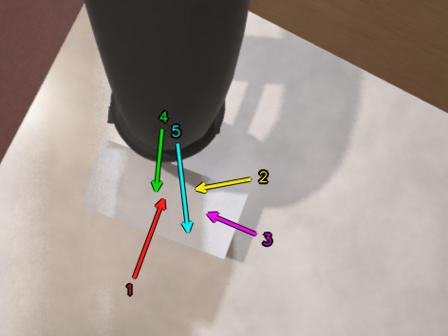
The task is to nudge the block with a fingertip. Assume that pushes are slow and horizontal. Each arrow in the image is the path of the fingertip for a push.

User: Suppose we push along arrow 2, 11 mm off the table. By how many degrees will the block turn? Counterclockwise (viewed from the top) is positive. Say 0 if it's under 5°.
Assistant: -14
